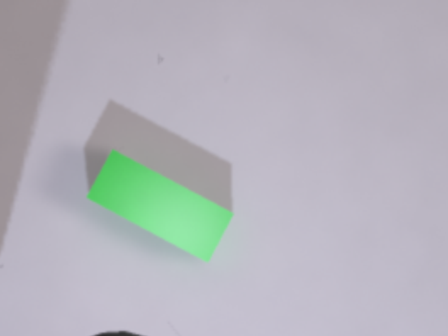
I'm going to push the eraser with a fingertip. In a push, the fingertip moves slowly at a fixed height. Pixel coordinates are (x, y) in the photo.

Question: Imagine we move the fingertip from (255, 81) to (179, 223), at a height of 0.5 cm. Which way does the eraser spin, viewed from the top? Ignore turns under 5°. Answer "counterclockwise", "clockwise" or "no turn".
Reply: clockwise
